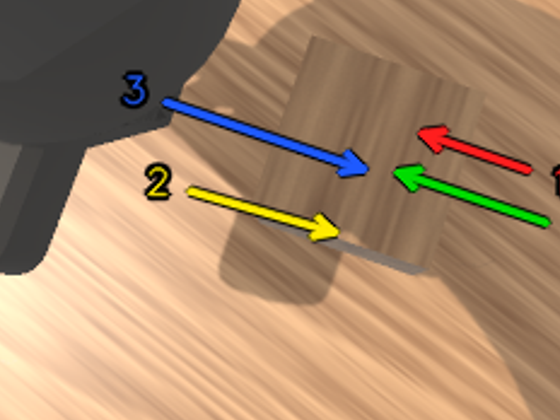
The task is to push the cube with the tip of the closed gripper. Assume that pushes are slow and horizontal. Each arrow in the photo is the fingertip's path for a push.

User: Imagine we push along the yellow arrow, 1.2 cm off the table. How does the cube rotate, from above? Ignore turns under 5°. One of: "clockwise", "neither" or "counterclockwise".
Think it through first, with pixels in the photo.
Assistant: The push goes from (190, 191) to (334, 232).
In the photo, it goes mostly right.
The center of mass is at (365, 163). Projected to the push's height, it's at (363, 169).
The push's line passes below the center of mass.
Pushing right, below the center of mass, turns it counterclockwise.
Answer: counterclockwise
